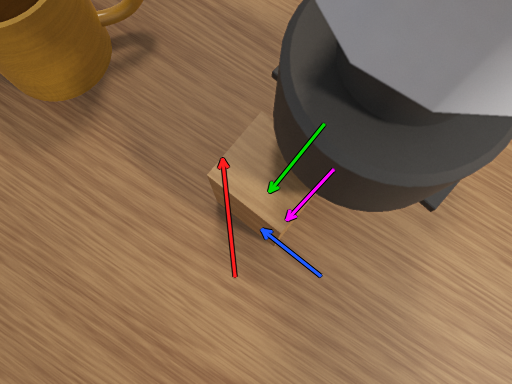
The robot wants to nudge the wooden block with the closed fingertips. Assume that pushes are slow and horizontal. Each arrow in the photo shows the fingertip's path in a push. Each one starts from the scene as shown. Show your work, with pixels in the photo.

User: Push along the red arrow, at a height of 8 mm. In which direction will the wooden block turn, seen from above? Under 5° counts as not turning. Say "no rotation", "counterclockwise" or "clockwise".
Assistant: Center of mass: (268, 185)
Path: (235, 276) to (222, 159)
Looking along the push, its line passes 25 mm left of the center of mass.
Pushing on the left turns it clockwise.
Answer: clockwise

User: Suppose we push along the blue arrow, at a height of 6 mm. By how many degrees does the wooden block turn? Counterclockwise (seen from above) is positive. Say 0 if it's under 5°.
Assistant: Center of mass: (268, 185)
Path: (320, 275) to (262, 230)
Looking along the push, its line passes 19 mm left of the center of mass.
Pushing on the left turns it clockwise.
Answer: -29
